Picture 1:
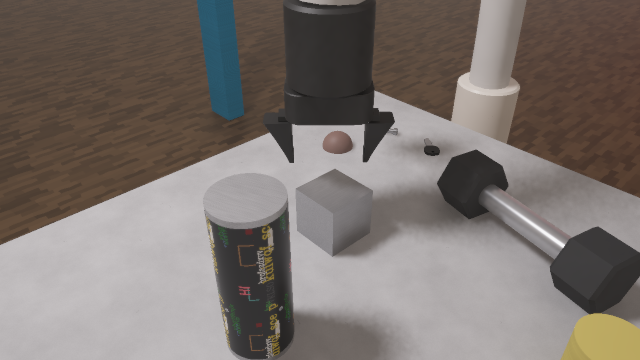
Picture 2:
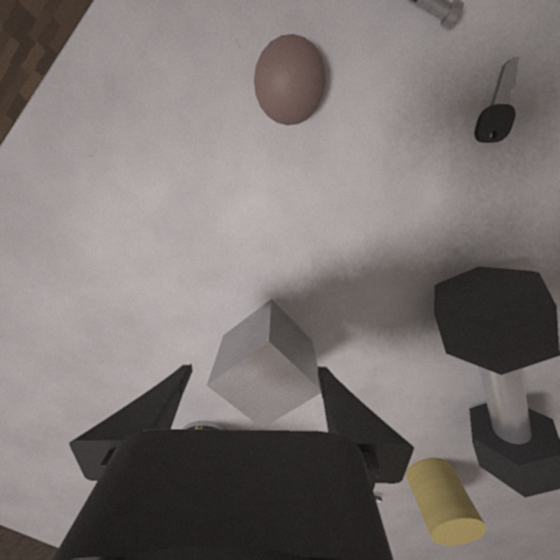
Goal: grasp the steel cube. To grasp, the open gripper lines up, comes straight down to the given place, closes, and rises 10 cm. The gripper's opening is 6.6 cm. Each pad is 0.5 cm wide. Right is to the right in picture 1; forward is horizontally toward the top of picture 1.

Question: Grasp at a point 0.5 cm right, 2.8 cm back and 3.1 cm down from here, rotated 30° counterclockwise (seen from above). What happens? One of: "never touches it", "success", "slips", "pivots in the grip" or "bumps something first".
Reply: success
